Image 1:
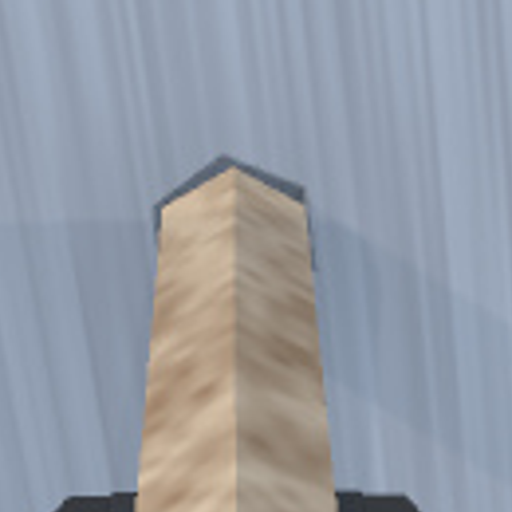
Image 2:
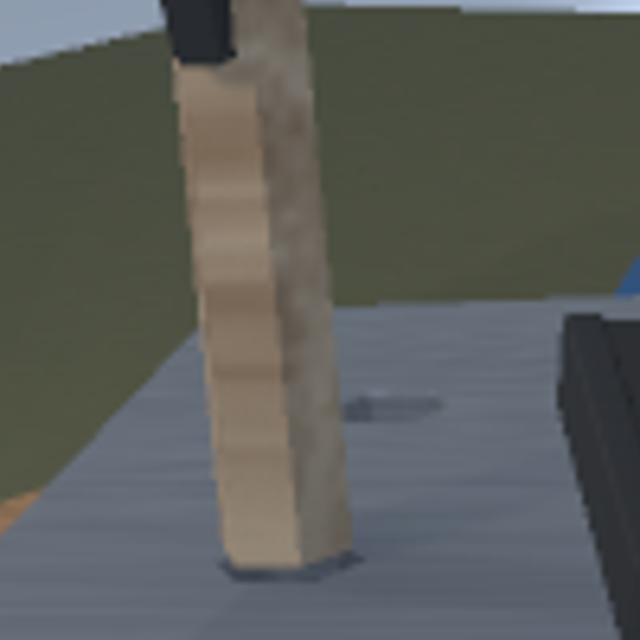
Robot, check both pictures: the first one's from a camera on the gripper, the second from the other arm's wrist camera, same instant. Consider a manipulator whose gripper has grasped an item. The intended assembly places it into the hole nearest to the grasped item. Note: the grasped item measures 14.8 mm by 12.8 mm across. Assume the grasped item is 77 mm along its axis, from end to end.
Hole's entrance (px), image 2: (289, 561)
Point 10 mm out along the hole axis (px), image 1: (234, 279)
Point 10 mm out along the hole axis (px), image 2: (280, 471)
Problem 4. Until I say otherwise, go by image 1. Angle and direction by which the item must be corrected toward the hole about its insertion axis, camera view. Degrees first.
7° counterclockwise
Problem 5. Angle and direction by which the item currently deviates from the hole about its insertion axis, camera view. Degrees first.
7° clockwise
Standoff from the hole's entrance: 2 mm
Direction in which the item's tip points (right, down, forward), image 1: [0.02, -0.46, 0.89]
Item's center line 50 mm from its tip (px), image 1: (235, 500)
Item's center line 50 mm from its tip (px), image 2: (242, 83)
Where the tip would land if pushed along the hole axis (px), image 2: (288, 561)
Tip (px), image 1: (234, 245)
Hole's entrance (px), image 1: (234, 240)
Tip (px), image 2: (287, 546)
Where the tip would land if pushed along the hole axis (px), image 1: (234, 239)
